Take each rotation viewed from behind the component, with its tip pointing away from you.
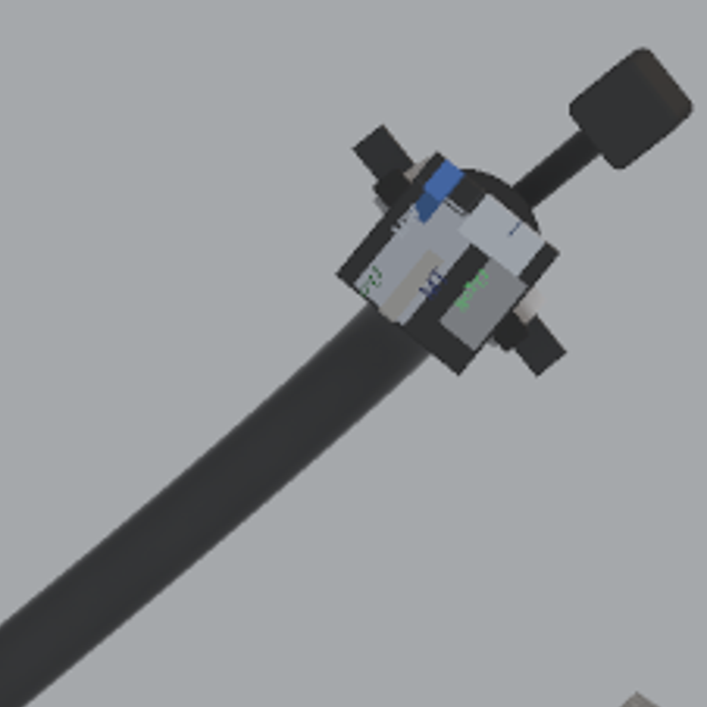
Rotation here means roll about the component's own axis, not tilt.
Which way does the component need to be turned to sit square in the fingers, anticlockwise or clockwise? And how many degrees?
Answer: 12 deg anticlockwise
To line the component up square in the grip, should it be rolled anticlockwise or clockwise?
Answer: anticlockwise
